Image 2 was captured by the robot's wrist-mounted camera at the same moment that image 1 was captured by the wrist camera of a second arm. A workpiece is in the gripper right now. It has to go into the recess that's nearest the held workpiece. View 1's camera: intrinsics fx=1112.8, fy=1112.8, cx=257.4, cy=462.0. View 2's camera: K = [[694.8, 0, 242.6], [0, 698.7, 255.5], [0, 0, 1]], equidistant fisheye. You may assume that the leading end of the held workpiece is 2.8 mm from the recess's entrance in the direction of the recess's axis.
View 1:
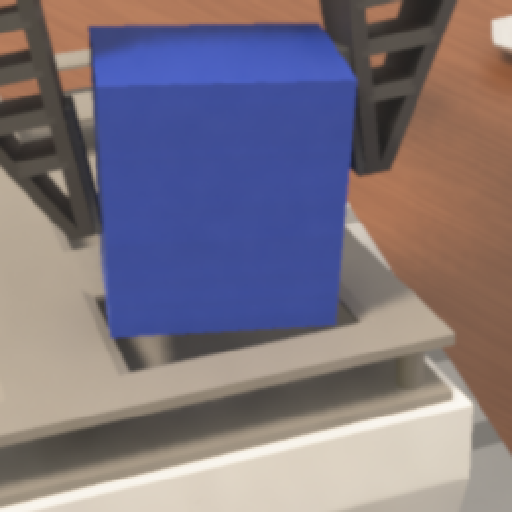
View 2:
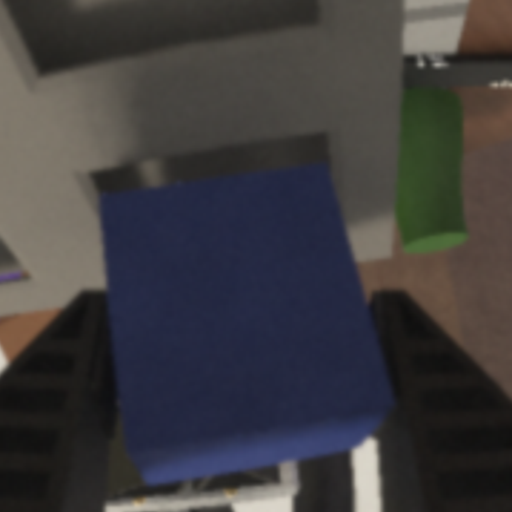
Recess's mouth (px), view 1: (222, 304)
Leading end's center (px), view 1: (213, 291)
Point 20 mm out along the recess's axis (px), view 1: (212, 197)
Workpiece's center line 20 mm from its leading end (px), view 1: (215, 184)
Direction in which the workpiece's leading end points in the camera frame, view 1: [-0.04, 0.79, 0.62]
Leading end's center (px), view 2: (214, 221)
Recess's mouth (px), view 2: (220, 207)
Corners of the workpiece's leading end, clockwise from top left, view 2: (97, 195), (326, 162), (310, 242), (120, 271)
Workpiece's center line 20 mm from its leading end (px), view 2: (234, 323)
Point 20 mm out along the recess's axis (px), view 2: (229, 305)
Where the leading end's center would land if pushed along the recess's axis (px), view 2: (213, 208)
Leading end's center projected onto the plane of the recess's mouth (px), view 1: (215, 305)
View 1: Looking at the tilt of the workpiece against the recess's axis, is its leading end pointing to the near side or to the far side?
Far side
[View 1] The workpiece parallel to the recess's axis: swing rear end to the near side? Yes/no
No
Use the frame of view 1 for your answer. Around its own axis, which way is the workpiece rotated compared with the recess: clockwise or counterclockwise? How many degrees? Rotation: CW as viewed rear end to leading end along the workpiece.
9° clockwise
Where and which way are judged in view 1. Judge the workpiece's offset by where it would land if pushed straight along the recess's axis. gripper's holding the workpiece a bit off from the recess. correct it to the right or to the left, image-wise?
to the right
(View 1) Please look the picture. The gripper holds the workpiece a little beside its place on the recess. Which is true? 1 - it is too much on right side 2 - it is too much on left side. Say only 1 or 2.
2
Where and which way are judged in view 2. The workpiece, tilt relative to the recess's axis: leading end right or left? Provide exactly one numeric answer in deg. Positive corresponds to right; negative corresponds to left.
-5
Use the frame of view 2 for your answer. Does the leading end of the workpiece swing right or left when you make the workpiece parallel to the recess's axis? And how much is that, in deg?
5° right
